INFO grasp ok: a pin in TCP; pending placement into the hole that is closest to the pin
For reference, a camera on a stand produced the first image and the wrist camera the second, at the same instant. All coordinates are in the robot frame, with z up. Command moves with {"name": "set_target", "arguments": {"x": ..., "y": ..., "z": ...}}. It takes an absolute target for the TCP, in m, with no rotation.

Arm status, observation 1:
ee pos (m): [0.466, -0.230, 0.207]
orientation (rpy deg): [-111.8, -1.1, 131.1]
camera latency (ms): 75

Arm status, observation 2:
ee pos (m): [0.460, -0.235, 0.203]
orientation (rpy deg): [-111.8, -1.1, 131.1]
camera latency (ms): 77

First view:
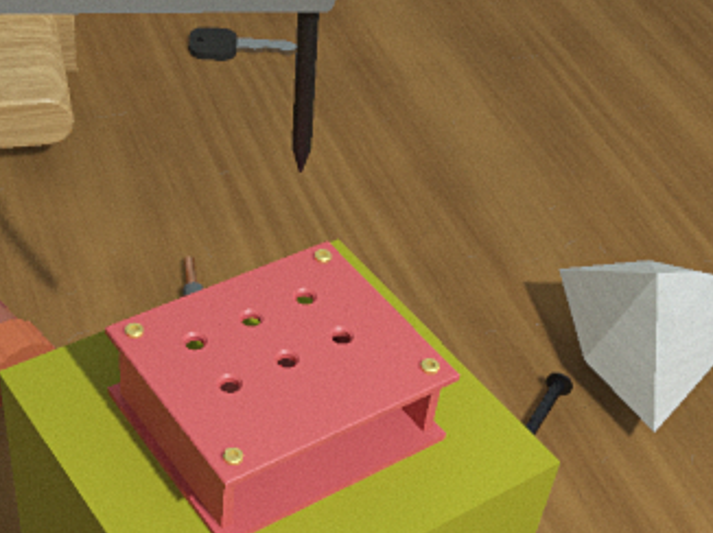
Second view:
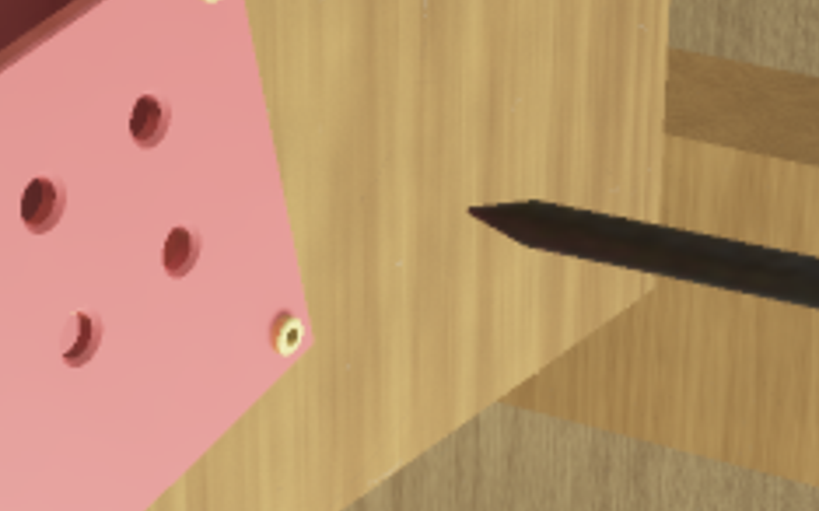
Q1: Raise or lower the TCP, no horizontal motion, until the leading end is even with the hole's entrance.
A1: {"name": "set_target", "arguments": {"x": 0.460, "y": -0.235, "z": 0.162}}
